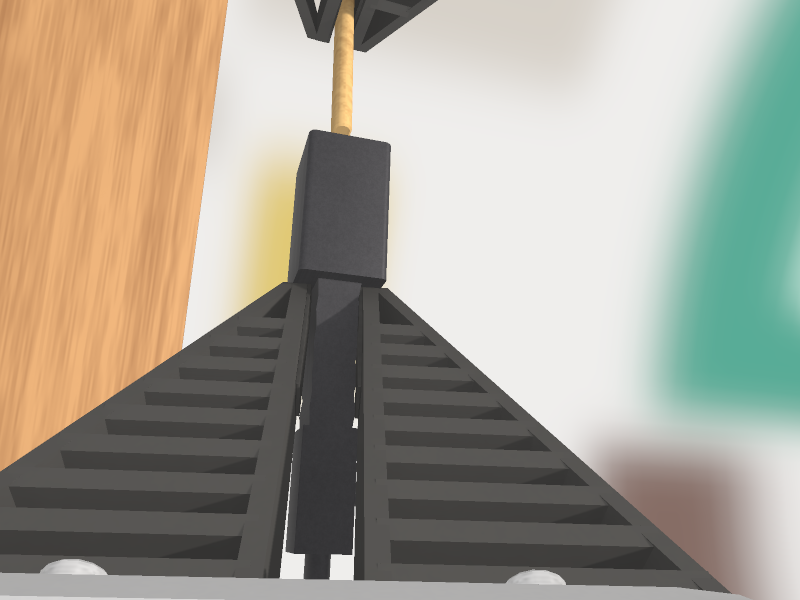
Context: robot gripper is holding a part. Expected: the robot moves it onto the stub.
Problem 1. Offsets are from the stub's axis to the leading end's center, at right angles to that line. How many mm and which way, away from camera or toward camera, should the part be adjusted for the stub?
2 mm away from the camera.
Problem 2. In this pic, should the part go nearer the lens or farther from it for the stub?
Farther
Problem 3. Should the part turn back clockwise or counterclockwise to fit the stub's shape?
clockwise
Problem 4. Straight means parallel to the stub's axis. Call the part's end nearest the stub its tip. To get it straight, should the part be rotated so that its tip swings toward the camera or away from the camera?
Away from the camera
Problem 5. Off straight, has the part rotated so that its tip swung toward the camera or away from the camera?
Toward the camera
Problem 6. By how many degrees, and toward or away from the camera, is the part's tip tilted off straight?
8 degrees, toward the camera.
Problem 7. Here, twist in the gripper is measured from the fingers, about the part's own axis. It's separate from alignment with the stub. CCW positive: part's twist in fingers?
-11°
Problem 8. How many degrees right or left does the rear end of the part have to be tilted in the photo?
2° right.
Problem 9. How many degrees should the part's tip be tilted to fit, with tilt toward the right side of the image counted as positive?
-2°
